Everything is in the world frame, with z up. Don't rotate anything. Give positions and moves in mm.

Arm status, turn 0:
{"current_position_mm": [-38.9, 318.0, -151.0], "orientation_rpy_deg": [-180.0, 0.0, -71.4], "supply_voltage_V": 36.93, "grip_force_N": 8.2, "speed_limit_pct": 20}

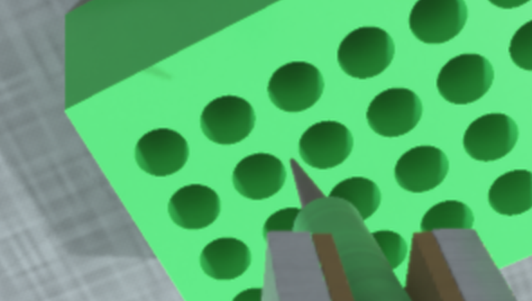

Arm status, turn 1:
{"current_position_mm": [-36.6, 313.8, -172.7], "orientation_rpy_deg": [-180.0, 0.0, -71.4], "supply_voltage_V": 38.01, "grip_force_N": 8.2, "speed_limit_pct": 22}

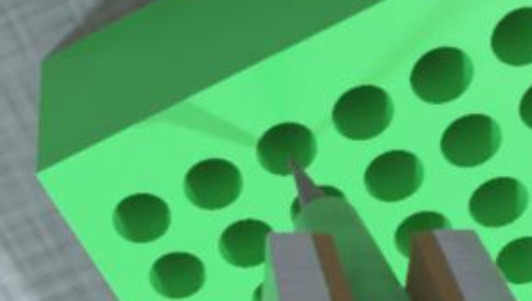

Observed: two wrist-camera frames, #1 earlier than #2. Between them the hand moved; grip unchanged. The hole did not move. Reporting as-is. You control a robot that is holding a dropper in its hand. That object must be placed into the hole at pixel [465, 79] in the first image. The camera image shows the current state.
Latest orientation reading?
[-180.0, 0.0, -71.4]
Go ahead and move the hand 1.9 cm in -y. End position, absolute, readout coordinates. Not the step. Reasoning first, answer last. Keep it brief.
Now at [-36.6, 313.8, -172.7]
Move by [0.0, -19.0, 0.0]
x: -36.6 + 0.0 = -36.6
y: 313.8 - 19.0 = 294.8
z: -172.7 + 0.0 = -172.7
So: [-36.6, 294.8, -172.7]
